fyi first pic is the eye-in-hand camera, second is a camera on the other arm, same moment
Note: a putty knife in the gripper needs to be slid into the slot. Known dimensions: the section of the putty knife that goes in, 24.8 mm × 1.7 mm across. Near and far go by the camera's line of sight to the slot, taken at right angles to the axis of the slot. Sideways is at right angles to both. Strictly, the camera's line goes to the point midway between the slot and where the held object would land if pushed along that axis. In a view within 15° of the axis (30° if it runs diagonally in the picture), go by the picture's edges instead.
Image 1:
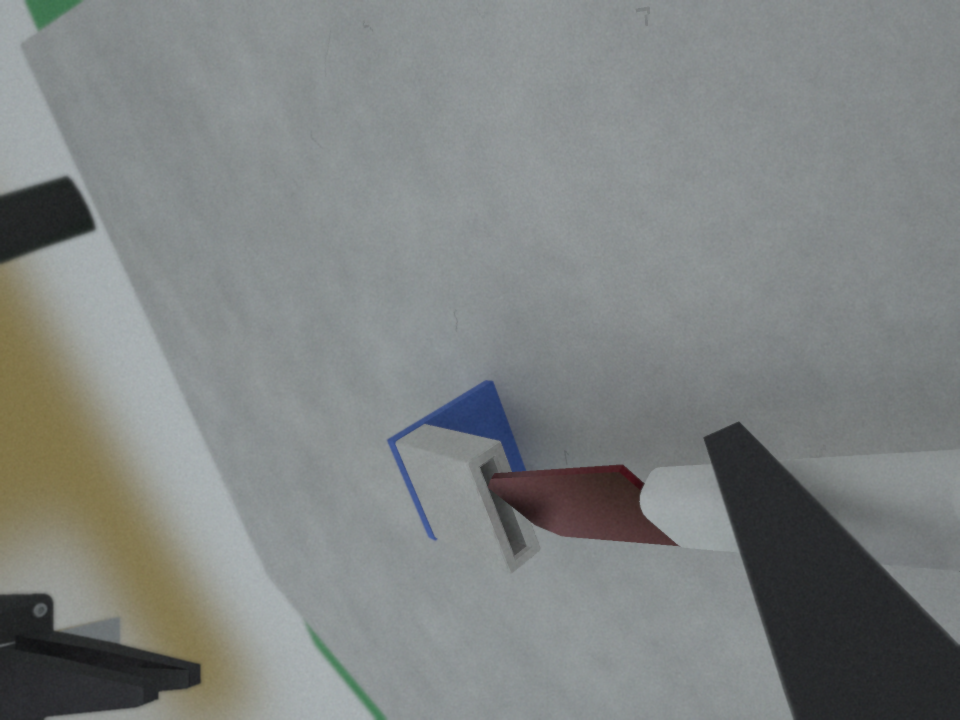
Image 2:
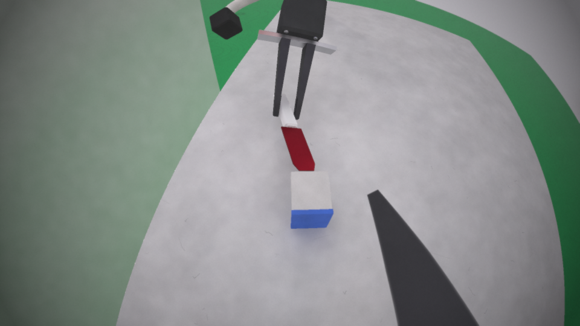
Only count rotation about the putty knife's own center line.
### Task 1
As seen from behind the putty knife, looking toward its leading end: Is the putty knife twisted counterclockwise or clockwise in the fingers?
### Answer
counterclockwise
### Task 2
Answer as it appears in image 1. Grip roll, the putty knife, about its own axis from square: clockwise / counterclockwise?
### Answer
counterclockwise
